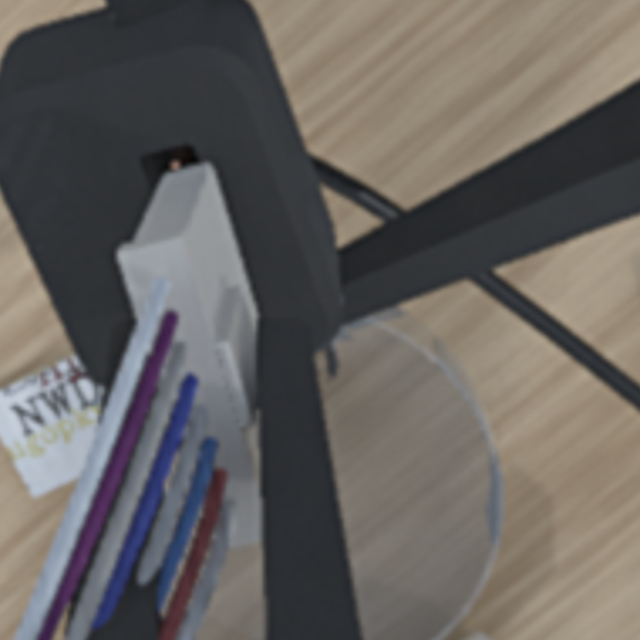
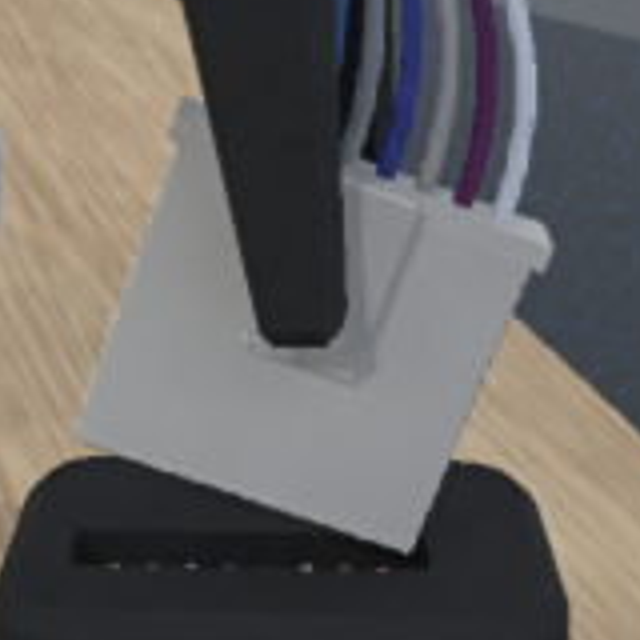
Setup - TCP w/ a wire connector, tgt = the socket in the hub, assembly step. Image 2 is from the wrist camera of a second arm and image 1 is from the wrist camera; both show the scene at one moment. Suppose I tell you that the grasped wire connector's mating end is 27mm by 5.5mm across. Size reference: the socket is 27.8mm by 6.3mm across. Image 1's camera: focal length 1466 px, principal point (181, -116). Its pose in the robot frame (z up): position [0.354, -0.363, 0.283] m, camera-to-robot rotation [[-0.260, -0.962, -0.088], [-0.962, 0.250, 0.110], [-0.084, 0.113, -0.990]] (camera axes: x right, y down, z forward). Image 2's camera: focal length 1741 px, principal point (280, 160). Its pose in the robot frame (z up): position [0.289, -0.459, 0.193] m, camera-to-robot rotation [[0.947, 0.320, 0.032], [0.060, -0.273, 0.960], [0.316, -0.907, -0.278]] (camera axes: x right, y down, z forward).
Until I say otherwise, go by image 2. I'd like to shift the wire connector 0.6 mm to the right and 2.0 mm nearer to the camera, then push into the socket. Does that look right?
Not yet. That move goes the wrong way. Swing the wire connector's tail end 19° to the left and 2° further from the camera, pivoting on its leading end. Move the wire connector 0.6 mm to the right and 2.0 mm further from the camera. Then guide it straight in.
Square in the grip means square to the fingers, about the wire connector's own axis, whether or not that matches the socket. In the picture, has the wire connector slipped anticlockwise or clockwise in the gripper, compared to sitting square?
anticlockwise
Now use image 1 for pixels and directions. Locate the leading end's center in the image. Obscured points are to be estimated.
(223, 287)
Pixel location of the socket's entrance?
(205, 250)
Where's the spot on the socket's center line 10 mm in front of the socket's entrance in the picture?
(202, 311)
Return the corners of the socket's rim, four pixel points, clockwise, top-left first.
(137, 156), (192, 141), (270, 338), (217, 350)
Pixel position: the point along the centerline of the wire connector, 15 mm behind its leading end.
(208, 345)
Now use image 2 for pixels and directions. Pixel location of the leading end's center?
(242, 483)
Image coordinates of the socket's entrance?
(249, 549)
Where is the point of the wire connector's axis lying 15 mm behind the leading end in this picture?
(311, 308)
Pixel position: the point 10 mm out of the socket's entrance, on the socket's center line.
(250, 429)
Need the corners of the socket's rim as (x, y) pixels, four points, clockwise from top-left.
(75, 529), (424, 534), (430, 571), (65, 565)
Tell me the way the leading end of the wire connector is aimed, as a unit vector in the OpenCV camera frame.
[-0.34, 0.91, 0.25]
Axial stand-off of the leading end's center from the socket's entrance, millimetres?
6.4 mm
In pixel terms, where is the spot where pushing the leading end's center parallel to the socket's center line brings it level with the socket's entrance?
(241, 561)
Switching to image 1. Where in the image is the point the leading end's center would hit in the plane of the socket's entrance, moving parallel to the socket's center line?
(224, 249)
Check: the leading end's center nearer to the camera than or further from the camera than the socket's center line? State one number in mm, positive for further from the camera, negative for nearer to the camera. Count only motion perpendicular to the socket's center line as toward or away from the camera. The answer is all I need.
-0.2
